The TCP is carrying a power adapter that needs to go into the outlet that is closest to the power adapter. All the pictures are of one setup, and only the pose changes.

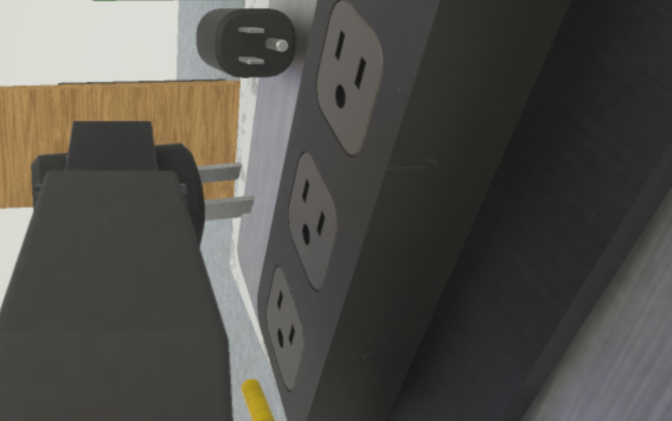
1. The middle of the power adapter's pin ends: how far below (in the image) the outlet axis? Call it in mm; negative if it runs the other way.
-7.1
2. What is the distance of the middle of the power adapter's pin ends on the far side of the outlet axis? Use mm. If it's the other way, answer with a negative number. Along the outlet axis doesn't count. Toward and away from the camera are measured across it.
13.8
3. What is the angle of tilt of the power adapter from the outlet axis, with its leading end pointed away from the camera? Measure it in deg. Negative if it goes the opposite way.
4
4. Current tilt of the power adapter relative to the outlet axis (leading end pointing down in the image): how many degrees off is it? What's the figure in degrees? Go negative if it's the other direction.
-3

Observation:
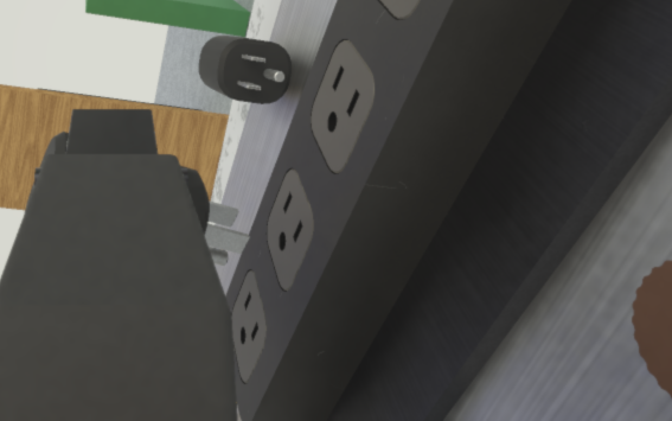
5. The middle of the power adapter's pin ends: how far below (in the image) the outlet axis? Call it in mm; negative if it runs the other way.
6.6
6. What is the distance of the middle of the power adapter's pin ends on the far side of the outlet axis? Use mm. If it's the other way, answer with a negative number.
-3.3
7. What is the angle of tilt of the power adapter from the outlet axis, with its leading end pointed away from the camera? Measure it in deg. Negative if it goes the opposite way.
9
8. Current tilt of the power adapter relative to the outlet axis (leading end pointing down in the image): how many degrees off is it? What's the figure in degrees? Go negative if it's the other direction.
8

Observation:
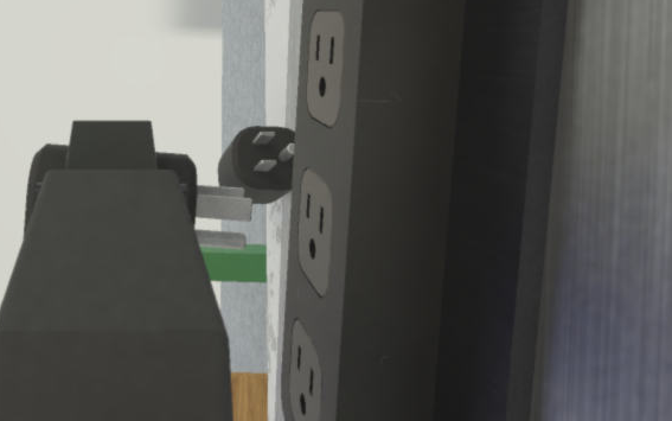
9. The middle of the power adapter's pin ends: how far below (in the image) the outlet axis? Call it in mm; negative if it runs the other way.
-1.7
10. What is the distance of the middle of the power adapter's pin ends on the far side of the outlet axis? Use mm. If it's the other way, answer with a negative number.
-0.7
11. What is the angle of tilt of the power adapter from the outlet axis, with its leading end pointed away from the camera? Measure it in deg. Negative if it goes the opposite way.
-1
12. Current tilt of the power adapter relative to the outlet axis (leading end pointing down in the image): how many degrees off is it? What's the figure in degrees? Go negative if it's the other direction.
3

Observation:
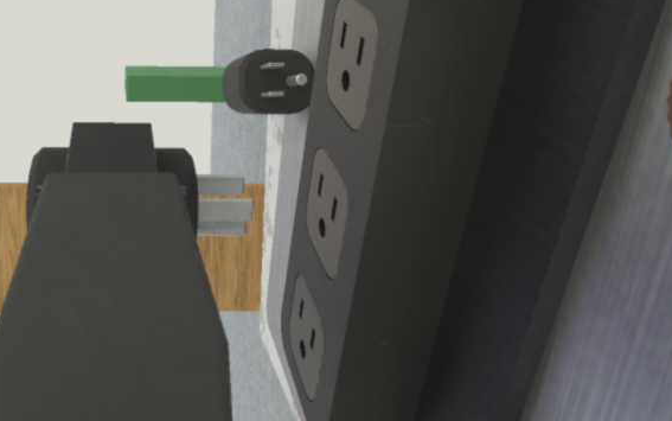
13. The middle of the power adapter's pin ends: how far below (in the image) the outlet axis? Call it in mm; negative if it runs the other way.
0.0
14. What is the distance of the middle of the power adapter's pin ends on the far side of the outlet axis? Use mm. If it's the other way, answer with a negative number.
0.0
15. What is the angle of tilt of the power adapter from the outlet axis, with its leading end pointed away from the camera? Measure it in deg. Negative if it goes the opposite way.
0
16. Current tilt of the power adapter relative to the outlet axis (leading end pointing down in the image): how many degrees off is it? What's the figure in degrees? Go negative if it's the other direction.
0

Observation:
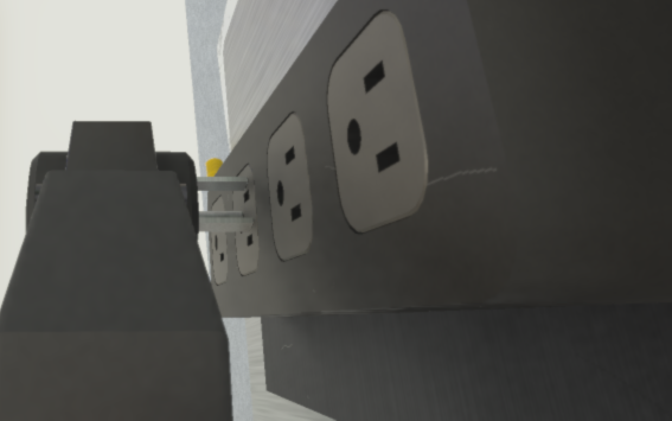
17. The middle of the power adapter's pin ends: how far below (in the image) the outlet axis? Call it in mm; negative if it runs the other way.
-2.7
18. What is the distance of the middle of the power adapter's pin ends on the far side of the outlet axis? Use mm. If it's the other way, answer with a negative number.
-3.8
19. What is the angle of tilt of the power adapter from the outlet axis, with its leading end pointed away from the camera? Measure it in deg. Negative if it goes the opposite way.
0
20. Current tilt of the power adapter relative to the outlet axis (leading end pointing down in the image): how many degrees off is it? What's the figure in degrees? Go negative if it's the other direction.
0

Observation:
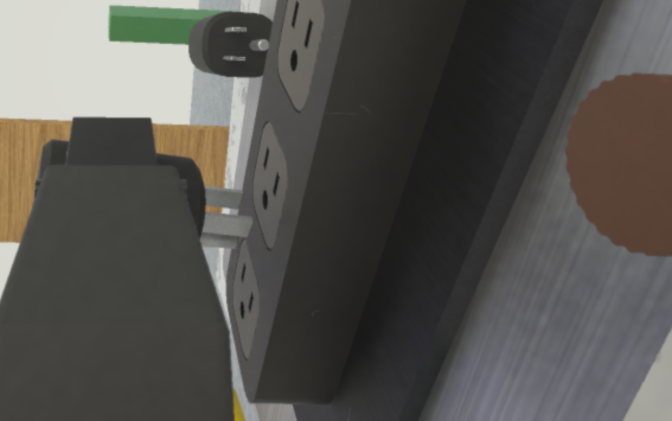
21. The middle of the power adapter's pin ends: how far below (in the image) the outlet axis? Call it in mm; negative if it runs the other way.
12.7
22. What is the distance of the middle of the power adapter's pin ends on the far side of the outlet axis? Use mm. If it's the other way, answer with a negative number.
3.9
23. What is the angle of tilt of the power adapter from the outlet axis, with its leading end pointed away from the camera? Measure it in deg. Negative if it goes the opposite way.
6
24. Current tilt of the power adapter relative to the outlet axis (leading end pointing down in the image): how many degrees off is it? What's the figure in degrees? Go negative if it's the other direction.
5
